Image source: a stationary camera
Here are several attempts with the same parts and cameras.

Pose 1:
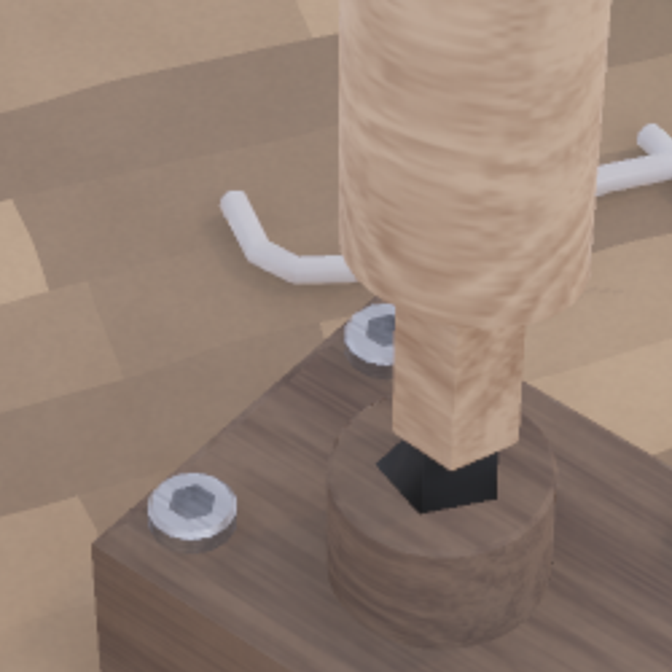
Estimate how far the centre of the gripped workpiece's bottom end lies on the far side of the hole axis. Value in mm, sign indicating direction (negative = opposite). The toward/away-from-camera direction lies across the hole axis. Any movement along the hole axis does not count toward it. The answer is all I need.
1.2
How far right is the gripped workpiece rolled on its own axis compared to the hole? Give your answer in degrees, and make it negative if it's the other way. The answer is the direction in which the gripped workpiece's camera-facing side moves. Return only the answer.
15
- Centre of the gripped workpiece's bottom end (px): [457, 424]

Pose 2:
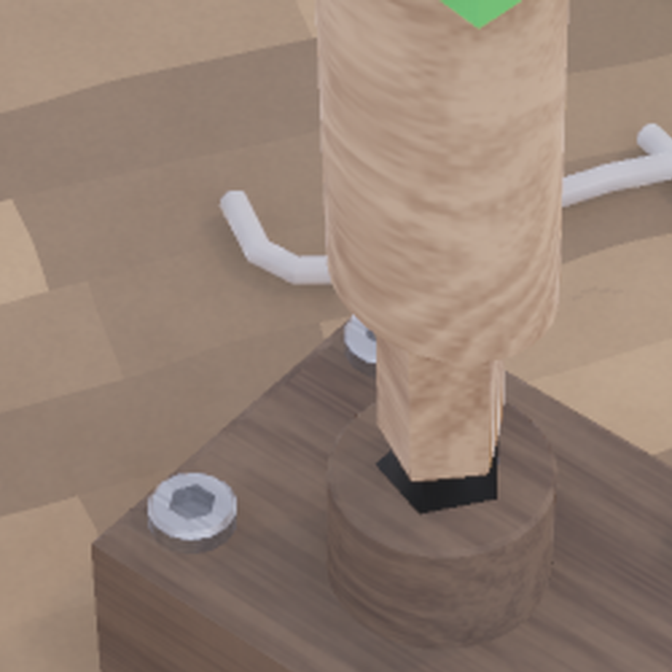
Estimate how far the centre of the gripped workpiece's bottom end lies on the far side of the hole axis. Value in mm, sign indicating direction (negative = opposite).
0.1
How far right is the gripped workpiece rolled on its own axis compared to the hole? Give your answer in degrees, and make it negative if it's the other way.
-9
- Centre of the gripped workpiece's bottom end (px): [443, 439]

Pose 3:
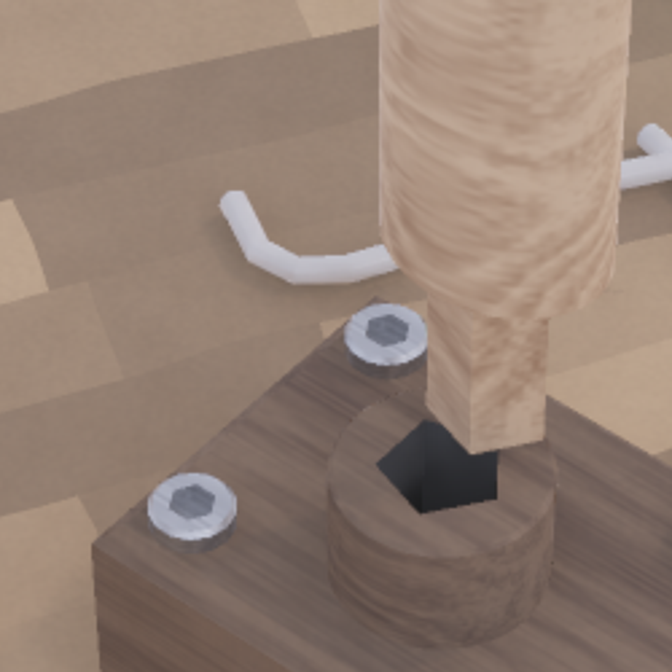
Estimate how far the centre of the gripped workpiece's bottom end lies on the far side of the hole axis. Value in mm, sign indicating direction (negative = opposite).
5.5
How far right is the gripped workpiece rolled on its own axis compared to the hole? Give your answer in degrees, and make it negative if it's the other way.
0
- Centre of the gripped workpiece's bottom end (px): [491, 412]

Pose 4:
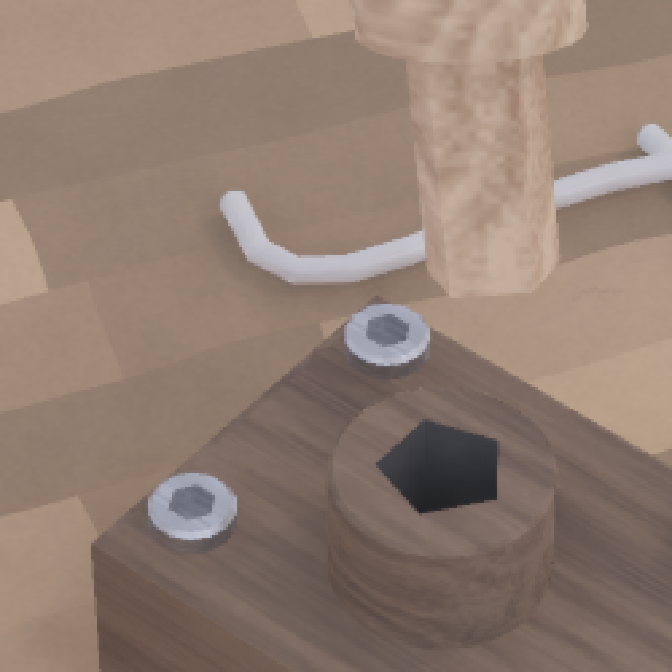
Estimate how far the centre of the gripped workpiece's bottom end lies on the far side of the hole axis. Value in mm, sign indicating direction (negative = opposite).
-2.1
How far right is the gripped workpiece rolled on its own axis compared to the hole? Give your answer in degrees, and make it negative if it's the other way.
-17
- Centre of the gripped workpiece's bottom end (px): [493, 277]
